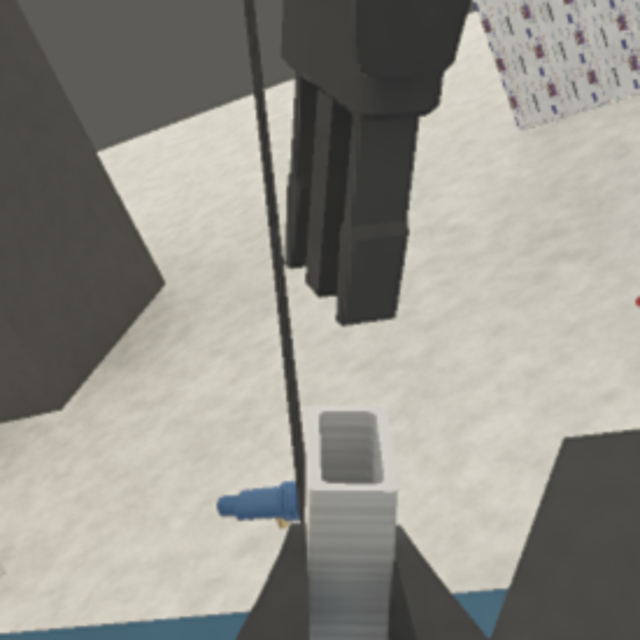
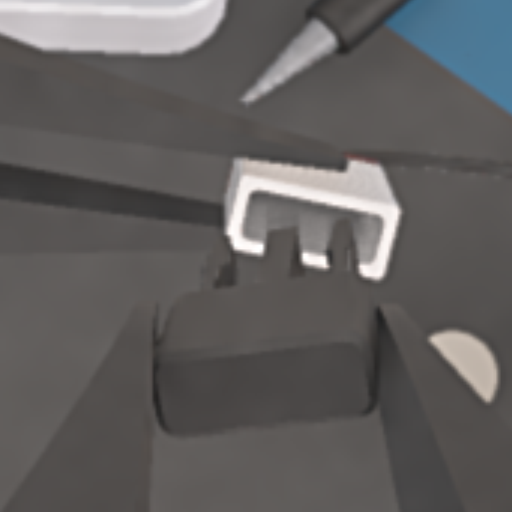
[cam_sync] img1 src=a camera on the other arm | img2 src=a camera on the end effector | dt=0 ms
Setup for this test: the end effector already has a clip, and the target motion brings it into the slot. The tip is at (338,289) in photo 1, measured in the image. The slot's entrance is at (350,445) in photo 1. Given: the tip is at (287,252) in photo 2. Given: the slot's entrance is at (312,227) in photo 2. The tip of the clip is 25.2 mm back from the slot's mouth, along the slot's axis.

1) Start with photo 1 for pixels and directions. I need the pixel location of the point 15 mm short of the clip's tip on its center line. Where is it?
(348,174)

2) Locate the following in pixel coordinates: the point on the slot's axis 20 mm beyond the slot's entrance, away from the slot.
(355,311)

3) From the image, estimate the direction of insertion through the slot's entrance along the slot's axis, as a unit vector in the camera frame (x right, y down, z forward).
[0.00, 0.88, 0.47]

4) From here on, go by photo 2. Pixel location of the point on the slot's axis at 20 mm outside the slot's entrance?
(320,267)

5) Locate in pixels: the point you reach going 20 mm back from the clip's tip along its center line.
(277,303)

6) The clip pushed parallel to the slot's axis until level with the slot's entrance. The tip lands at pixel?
(280,204)

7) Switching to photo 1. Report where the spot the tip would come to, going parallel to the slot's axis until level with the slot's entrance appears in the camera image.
(332,465)

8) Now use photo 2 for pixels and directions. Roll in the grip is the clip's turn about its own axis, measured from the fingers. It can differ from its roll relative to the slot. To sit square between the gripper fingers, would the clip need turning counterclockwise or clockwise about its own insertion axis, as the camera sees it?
Clockwise

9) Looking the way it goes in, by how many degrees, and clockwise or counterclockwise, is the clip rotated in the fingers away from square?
It's rotated 11.4° counterclockwise away from square.

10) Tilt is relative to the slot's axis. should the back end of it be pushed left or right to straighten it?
right

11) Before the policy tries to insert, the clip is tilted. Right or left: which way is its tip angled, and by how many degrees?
Right, 6.0 degrees

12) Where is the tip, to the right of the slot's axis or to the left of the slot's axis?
left

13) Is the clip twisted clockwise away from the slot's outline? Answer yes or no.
No

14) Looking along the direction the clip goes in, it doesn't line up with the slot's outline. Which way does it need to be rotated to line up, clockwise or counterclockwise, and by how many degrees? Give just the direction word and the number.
clockwise 22.8

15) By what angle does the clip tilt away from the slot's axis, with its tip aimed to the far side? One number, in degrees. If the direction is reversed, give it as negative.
-0.3

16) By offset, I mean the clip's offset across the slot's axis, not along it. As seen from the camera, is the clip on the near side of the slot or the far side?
near

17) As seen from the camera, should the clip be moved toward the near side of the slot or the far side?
far

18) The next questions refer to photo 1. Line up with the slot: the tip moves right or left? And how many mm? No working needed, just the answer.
2 mm right

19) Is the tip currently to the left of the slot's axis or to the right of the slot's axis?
left

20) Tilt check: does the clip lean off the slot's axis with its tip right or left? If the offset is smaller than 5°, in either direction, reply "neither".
neither

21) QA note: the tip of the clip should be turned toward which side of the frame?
Right
